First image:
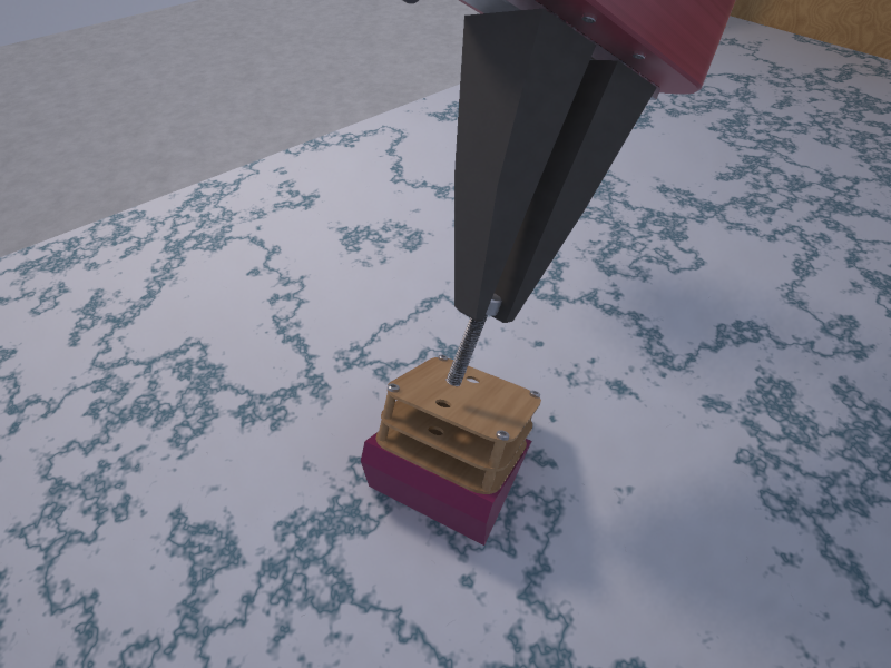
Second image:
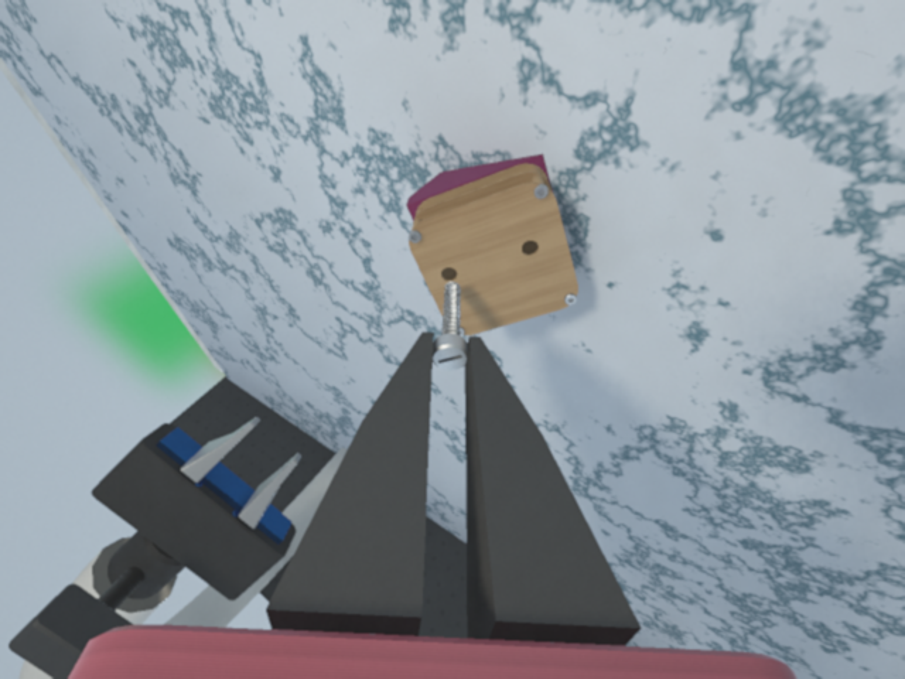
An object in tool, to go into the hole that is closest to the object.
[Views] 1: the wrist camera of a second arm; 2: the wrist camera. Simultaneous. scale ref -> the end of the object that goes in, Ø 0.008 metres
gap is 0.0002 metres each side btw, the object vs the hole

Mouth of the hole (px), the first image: (443, 403)
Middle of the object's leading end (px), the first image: (453, 382)
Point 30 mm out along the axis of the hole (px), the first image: (457, 349)
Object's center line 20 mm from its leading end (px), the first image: (466, 348)
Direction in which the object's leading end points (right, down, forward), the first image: [-0.32, 0.88, 0.36]
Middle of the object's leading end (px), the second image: (452, 287)
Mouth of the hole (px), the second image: (449, 274)
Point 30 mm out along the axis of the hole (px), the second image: (445, 306)
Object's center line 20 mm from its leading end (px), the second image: (451, 313)
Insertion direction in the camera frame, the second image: [0.04, -0.60, 0.80]
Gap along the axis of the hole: 12 mm
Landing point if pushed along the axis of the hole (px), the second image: (453, 276)
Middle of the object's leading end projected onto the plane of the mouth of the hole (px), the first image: (447, 403)
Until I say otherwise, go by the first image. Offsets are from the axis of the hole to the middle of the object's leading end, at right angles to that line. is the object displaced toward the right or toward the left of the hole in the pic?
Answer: toward the right
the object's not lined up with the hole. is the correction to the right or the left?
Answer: to the left
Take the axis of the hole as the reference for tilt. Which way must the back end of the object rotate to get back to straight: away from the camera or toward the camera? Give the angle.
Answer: Away from the camera, 3°
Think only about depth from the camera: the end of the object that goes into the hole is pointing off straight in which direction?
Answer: Away from the camera
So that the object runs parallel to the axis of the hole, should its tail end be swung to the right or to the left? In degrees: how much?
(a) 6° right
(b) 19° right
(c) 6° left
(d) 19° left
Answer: c
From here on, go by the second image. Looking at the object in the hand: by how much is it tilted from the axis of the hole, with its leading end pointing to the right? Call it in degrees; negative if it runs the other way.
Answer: -2
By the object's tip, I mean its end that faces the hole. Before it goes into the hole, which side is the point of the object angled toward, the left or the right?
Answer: It's angled toward the left.
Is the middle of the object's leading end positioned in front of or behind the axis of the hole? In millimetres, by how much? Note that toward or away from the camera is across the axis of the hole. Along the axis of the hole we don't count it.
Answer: 1 mm behind
